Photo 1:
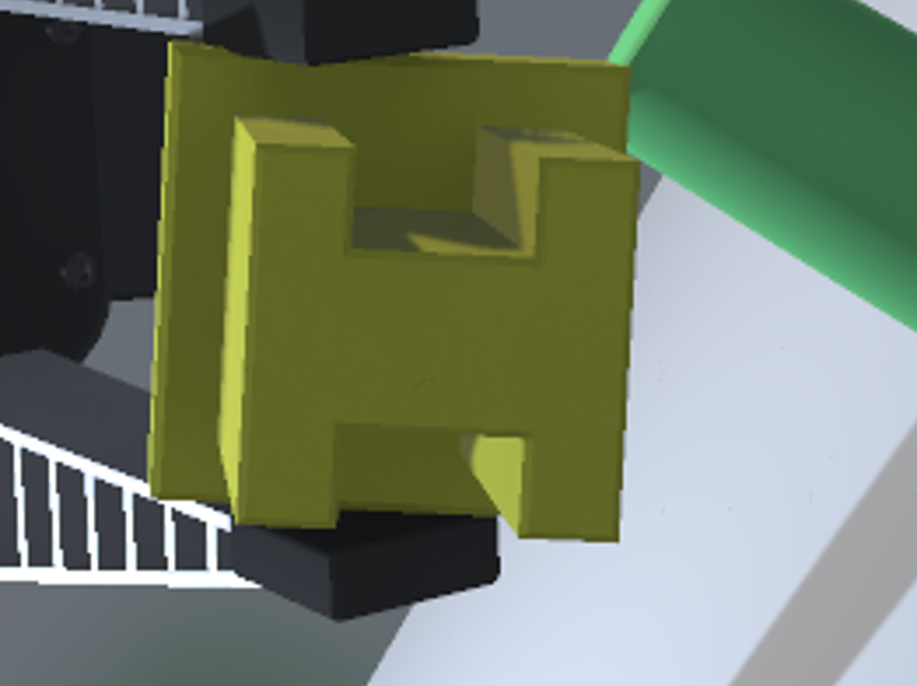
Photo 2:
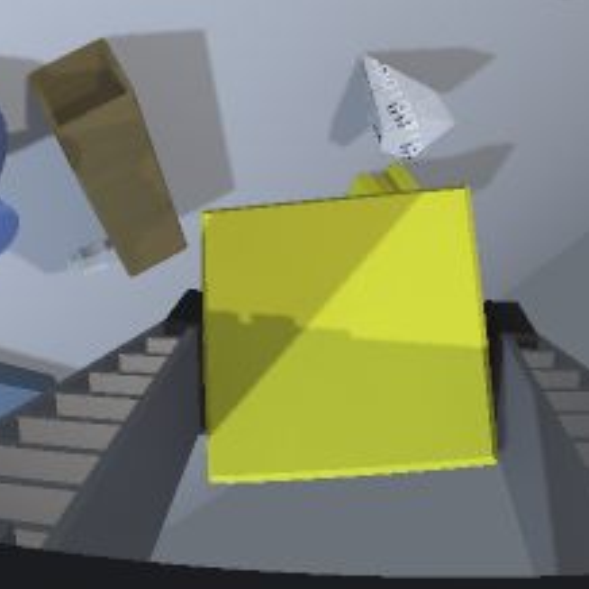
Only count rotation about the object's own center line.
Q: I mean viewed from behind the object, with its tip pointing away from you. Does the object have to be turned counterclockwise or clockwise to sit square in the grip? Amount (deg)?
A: Clockwise, 6°
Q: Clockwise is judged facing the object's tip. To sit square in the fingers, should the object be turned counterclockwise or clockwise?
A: Counterclockwise
